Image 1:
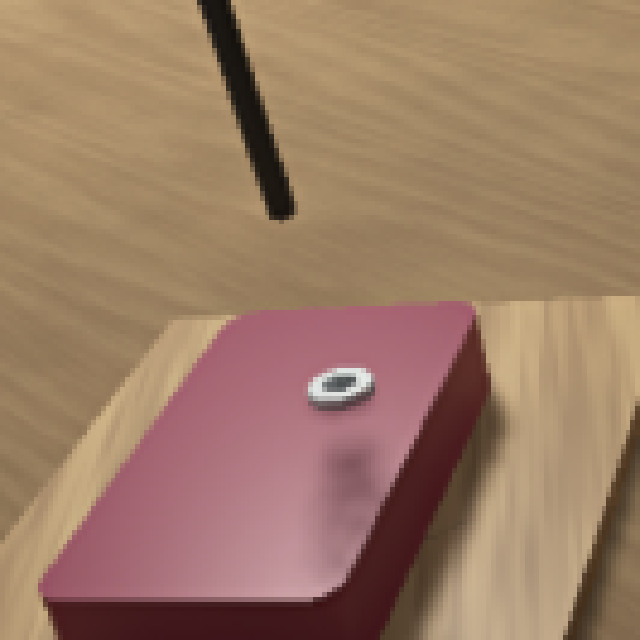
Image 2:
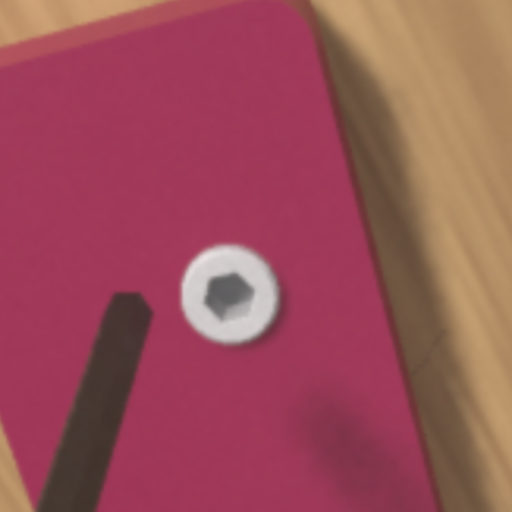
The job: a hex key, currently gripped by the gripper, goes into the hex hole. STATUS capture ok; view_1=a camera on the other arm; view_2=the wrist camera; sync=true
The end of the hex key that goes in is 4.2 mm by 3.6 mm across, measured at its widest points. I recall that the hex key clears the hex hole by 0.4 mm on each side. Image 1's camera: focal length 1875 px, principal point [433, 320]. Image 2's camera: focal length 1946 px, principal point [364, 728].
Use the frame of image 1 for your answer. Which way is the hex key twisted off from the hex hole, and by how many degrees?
Clockwise, 14°

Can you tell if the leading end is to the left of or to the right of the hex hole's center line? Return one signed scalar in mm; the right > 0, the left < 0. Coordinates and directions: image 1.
-1.7

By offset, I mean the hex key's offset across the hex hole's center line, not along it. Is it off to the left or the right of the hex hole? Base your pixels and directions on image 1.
left

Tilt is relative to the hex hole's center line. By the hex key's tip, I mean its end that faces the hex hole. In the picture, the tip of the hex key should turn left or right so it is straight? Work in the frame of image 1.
left

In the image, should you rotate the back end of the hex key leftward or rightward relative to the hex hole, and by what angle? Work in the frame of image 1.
Rightward, 3°

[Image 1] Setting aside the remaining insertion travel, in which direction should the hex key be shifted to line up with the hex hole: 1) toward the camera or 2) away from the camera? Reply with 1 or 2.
1

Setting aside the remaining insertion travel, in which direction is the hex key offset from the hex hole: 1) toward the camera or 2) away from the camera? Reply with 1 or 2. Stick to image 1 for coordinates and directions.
2

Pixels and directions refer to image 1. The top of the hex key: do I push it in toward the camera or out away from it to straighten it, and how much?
Out away from the camera, 2 degrees

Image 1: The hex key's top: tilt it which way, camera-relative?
Away from the camera.
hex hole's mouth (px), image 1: [339, 383]
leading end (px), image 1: [283, 214]
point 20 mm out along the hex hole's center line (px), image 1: [306, 250]
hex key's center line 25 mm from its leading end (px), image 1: [227, 43]
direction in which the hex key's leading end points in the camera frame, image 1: [0.24, 0.84, 0.49]
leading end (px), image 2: [129, 311]
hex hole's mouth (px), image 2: [229, 298]
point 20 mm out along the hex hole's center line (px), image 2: [215, 370]
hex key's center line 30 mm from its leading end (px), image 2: [77, 473]
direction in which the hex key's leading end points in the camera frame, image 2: [0.02, -0.55, 0.83]
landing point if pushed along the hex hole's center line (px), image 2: [154, 237]
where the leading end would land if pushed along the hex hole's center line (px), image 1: [320, 357]
